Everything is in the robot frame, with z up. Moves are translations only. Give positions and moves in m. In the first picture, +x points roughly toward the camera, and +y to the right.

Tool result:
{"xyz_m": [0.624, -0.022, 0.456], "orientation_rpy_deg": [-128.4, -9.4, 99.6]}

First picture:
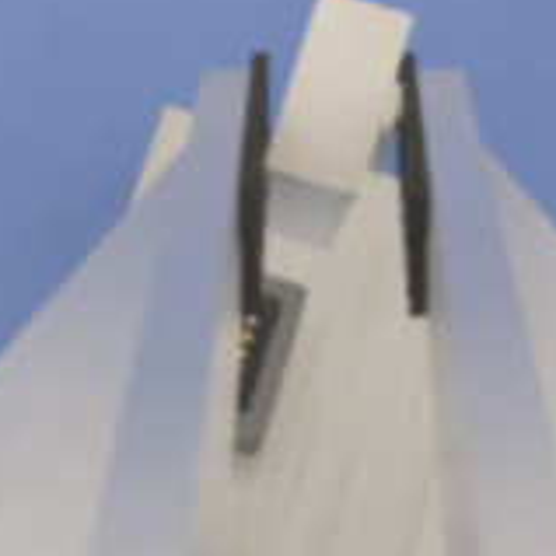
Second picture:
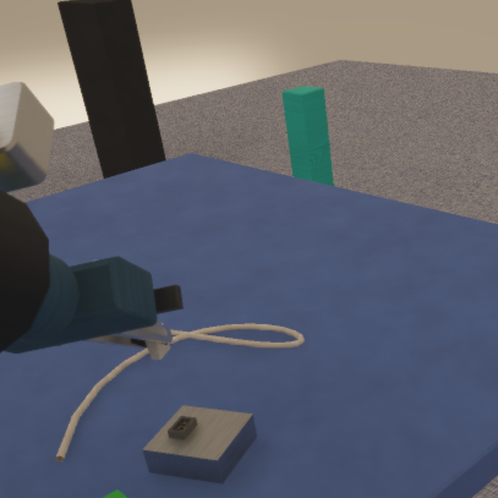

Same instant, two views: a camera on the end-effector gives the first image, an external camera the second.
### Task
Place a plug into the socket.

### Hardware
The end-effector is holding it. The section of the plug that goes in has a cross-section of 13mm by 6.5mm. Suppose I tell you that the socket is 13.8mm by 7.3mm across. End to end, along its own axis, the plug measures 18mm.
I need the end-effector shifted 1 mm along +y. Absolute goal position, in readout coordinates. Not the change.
[0.624, -0.021, 0.456]
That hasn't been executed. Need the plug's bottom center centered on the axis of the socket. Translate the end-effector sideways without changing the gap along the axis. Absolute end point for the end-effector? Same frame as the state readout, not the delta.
[0.620, -0.023, 0.456]
